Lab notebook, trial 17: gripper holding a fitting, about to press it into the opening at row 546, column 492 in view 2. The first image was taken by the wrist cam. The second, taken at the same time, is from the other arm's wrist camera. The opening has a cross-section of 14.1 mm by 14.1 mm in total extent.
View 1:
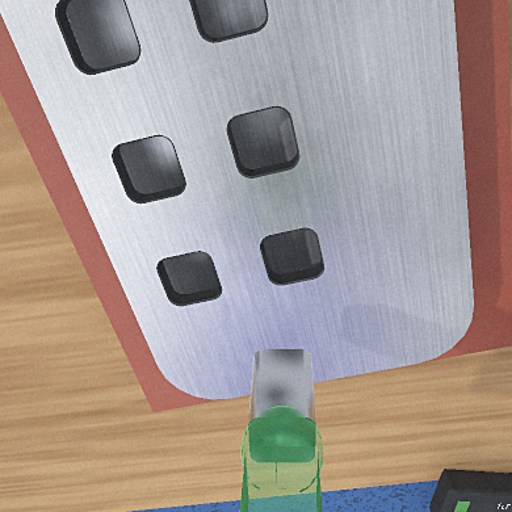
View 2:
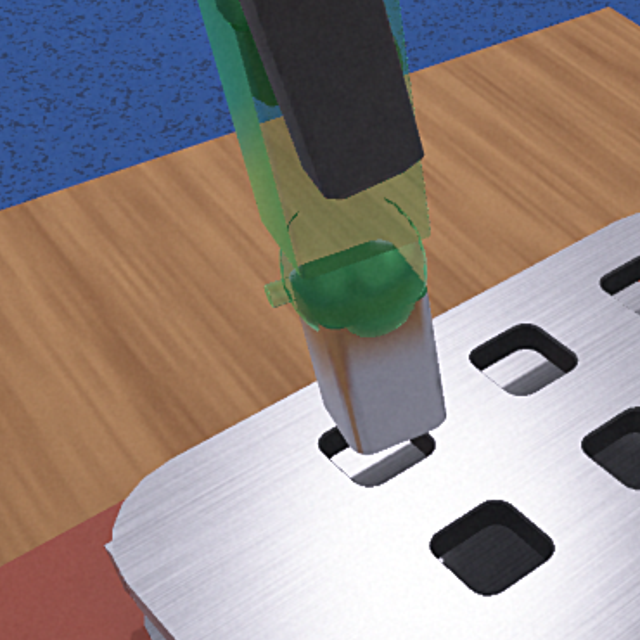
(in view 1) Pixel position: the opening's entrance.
(292, 257)
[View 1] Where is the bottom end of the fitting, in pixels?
(282, 369)
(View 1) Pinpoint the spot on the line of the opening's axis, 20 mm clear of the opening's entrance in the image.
(295, 299)
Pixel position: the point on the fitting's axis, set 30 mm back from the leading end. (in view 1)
(281, 490)
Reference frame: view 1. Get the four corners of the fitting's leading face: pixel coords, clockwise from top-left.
(254, 348), (310, 348), (309, 389), (256, 389)
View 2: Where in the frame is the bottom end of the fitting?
(385, 412)
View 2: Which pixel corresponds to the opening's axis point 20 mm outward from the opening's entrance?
(486, 449)
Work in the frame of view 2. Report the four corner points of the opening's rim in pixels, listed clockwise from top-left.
(422, 543), (497, 494), (560, 549), (486, 601)
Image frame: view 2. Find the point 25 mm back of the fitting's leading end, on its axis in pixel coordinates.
(348, 240)
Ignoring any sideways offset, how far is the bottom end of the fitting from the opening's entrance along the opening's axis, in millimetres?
30 mm
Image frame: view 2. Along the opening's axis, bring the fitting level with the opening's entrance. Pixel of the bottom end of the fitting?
(407, 563)
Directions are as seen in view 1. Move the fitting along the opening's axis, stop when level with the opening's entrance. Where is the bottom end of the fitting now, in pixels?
(281, 297)
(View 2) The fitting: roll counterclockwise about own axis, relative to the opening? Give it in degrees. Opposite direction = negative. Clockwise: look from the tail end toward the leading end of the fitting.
-12.6
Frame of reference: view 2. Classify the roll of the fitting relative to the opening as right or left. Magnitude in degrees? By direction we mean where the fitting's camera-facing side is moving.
Left, 12.6 deg
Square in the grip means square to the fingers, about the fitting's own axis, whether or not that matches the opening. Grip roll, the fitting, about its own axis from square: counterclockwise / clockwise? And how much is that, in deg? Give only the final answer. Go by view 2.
0.0 deg
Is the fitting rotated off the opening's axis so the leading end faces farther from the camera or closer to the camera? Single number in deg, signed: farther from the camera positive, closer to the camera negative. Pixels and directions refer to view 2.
0.1
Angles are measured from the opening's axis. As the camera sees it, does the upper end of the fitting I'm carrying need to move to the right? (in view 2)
Yes
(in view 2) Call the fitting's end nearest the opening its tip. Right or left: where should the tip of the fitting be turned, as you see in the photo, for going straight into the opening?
left
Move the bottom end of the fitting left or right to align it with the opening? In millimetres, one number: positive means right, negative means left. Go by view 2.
12
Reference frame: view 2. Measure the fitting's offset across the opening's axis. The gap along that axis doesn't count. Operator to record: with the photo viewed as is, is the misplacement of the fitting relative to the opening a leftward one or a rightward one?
Leftward
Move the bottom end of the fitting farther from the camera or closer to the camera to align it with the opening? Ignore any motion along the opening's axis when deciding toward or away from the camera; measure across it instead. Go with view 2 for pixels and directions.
Farther
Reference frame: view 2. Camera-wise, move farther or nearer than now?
Farther
